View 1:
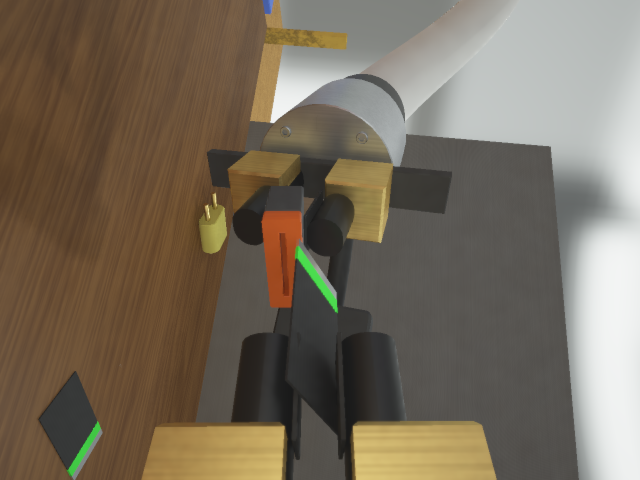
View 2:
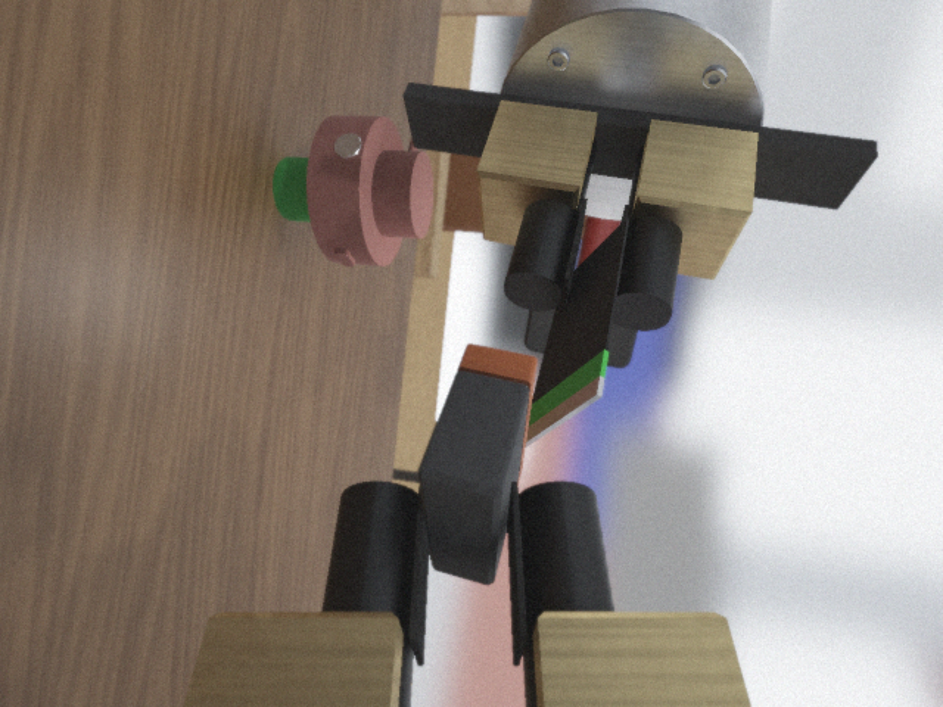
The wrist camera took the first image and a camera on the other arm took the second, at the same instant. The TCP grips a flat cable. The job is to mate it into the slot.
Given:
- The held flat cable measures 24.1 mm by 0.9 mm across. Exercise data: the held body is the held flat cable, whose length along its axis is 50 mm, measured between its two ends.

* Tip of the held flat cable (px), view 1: [317, 267]
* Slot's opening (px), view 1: [284, 266]
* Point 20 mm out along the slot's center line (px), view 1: [278, 310]
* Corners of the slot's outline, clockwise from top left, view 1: [279, 233], [284, 233], [288, 296], [283, 296]
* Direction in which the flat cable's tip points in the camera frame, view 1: [0.00, -0.54, 0.84]
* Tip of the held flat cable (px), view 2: [556, 424]
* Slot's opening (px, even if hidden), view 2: [497, 413]
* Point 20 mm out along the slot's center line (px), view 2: [521, 334]
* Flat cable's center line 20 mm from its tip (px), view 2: [573, 343]
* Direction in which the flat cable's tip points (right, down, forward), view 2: [-0.27, 0.73, -0.63]
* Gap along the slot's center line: 1 mm
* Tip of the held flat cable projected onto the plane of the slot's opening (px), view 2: [555, 428]
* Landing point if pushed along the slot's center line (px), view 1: [317, 265]
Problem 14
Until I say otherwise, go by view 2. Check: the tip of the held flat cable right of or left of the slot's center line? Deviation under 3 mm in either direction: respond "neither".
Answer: Right
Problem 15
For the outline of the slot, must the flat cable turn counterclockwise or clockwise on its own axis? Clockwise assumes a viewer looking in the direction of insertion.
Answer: Clockwise
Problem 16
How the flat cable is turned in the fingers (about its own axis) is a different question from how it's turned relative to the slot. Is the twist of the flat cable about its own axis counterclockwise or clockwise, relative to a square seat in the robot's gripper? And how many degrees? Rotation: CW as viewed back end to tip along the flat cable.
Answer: 28.6° counterclockwise
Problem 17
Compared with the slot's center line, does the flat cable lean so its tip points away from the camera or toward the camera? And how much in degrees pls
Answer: 0.0°
